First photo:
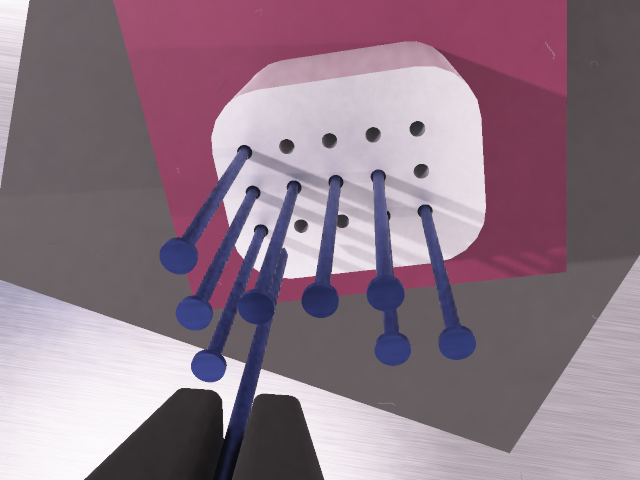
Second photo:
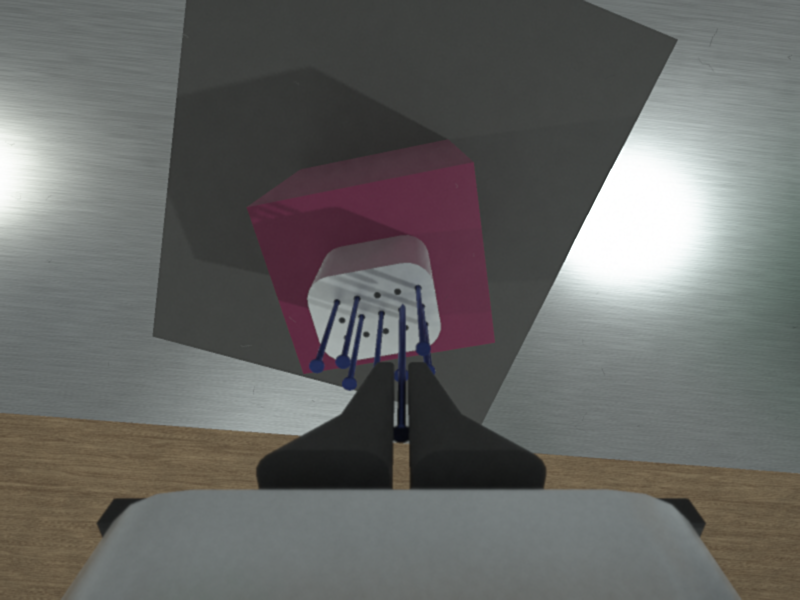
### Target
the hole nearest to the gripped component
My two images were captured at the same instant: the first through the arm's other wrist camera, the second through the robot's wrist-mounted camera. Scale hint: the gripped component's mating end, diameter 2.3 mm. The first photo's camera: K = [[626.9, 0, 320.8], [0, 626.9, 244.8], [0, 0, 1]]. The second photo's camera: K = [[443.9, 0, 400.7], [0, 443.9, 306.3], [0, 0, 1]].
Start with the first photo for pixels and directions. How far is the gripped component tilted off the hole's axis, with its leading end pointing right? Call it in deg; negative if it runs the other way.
0
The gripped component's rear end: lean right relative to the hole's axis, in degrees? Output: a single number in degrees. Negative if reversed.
0
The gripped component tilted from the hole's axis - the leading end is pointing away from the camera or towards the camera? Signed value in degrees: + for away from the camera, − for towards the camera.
0
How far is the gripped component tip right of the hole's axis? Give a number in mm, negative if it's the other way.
-2.2
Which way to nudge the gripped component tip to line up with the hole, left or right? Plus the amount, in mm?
2.2 mm right
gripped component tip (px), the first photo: [284, 248]
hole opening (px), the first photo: [301, 226]
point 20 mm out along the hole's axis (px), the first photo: [291, 267]
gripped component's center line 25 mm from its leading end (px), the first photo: [266, 314]
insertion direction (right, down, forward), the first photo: [0.06, -0.41, 0.91]
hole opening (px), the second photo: [397, 291]
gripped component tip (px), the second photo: [402, 304]
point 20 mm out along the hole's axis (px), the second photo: [397, 312]
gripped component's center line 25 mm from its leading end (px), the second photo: [402, 334]
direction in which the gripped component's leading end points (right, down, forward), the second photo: [0.01, -0.42, 0.91]
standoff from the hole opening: 11.9 mm
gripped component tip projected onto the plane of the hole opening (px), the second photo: [402, 292]
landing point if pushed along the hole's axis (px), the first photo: [290, 224]
